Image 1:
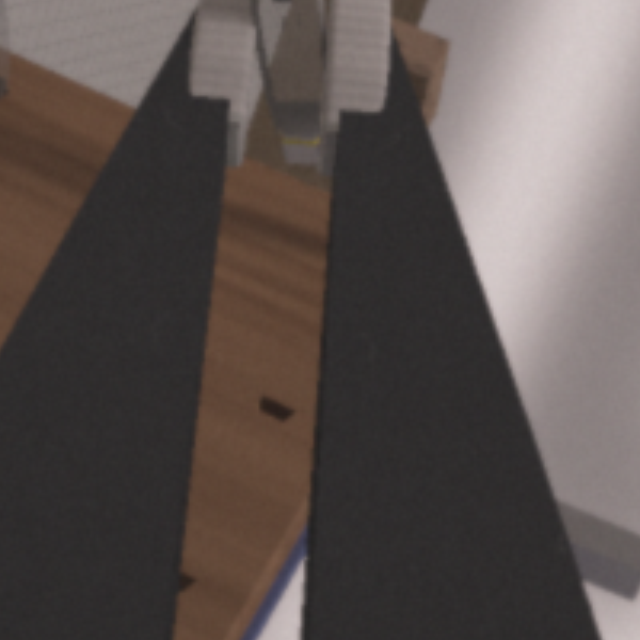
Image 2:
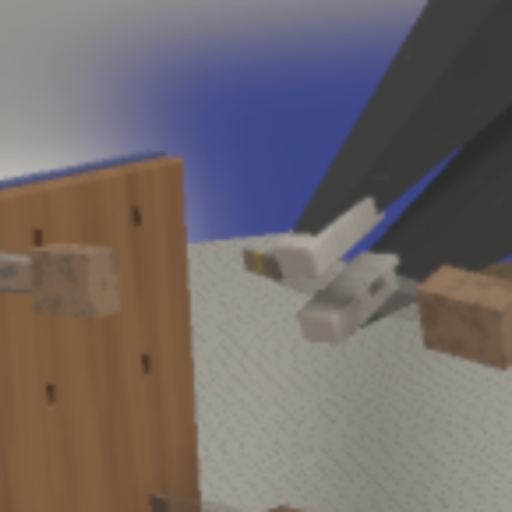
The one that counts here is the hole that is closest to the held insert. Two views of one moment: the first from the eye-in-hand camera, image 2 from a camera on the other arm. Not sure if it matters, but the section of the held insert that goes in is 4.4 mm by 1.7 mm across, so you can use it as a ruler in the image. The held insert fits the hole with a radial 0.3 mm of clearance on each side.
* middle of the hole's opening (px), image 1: [274, 409]
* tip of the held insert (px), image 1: [303, 158]
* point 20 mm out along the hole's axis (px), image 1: [282, 329]
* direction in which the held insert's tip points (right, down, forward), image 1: [0.06, 0.73, 0.68]
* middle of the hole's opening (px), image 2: [38, 240]
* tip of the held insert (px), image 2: [246, 257]
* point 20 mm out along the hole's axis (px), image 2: [112, 245]
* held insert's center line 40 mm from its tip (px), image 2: [458, 313]
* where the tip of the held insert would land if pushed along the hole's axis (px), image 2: [34, 241]
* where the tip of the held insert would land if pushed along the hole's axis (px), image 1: [278, 402]
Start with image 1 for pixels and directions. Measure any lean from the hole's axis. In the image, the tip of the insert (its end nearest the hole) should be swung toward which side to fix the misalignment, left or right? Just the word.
left
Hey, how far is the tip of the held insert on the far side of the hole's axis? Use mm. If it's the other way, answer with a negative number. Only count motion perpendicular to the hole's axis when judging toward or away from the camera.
1.0
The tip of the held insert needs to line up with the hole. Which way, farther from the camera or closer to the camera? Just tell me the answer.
closer
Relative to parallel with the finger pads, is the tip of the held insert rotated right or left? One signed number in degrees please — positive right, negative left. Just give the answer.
8
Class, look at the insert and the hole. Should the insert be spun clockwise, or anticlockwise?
clockwise
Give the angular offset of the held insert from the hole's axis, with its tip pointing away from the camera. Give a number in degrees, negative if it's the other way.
-4
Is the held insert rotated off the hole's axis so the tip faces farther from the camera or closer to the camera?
closer
